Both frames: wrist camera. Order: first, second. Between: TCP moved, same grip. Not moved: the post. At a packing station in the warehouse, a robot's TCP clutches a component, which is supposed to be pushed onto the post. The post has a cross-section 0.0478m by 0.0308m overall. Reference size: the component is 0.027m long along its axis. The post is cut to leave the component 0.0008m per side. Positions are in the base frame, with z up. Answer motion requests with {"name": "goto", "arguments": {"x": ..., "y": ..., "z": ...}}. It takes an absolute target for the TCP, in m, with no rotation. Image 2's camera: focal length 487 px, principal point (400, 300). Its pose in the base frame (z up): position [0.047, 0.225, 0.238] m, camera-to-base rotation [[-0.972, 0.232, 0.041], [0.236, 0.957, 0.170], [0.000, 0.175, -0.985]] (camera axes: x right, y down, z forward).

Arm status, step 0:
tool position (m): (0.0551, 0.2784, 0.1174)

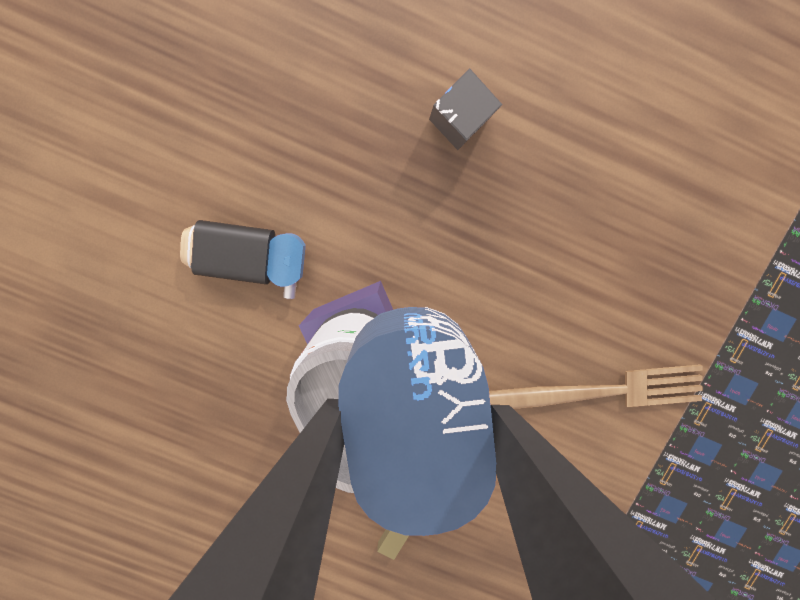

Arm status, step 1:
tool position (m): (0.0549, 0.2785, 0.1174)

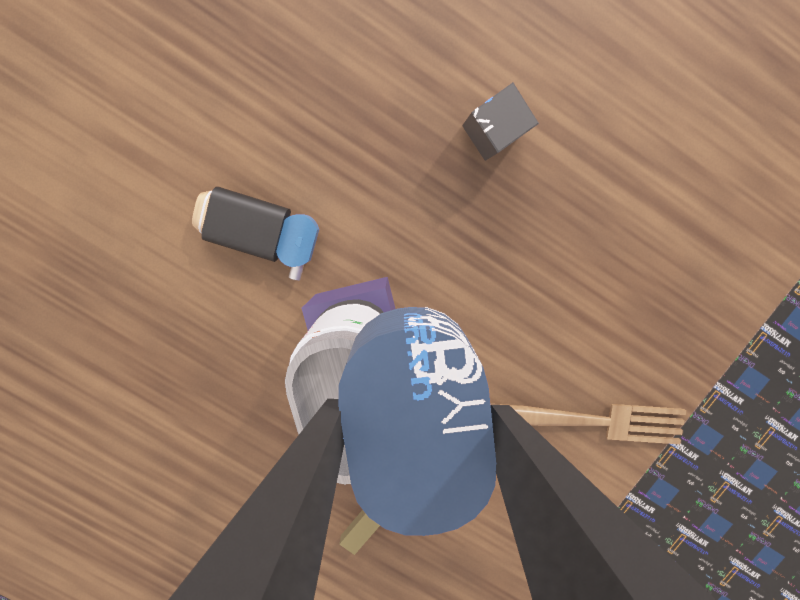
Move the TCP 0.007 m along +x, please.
{"name": "goto", "arguments": {"x": 0.0619, "y": 0.2785, "z": 0.1174}}
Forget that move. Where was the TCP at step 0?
(0.0551, 0.2784, 0.1174)
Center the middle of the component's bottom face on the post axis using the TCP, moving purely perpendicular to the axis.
{"name": "goto", "arguments": {"x": 0.0783, "y": 0.2819, "z": 0.1174}}
